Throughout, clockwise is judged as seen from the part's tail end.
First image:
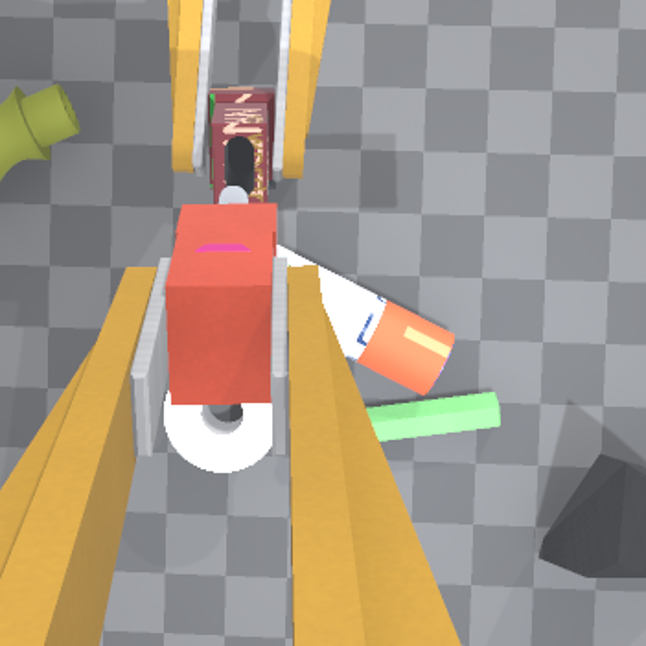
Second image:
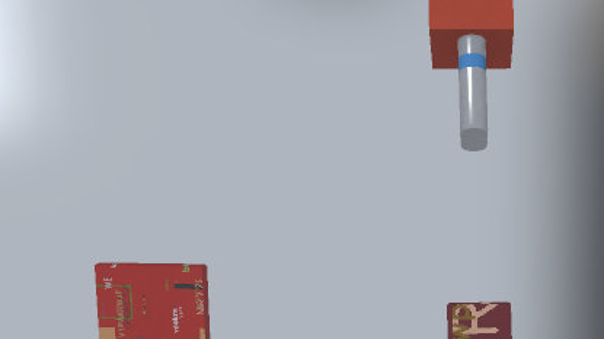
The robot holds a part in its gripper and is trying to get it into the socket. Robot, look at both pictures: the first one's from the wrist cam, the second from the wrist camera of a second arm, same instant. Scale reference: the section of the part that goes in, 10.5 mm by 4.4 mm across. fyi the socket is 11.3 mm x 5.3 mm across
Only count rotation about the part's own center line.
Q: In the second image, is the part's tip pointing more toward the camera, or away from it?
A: toward
